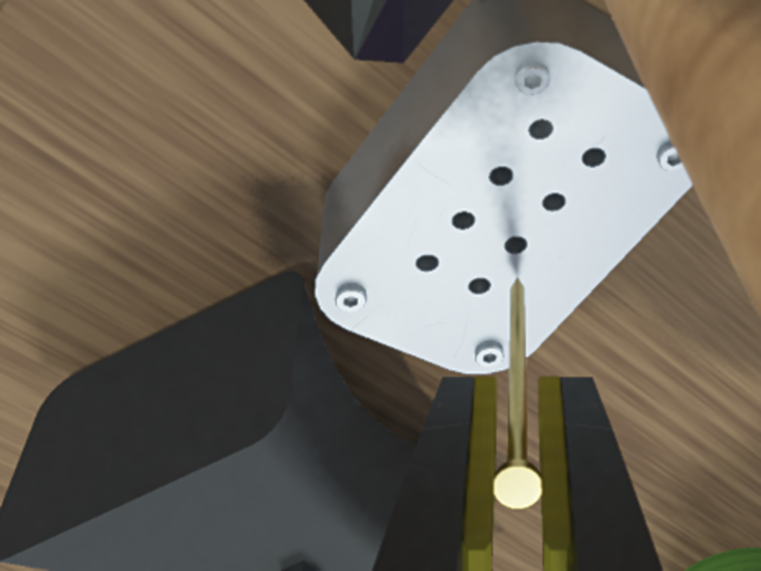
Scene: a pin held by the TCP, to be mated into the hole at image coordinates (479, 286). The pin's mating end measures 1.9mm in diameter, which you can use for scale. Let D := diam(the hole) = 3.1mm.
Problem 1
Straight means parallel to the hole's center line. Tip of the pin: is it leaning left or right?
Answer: Right.

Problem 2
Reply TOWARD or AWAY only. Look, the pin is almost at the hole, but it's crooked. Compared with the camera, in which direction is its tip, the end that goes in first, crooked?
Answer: AWAY

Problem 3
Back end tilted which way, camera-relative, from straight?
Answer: Toward the camera.

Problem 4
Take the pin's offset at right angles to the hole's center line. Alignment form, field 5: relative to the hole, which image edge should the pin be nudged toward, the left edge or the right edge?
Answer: Left edge

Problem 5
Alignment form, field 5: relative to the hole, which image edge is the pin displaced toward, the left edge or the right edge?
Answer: Right edge

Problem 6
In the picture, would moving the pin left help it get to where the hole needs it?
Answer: Yes
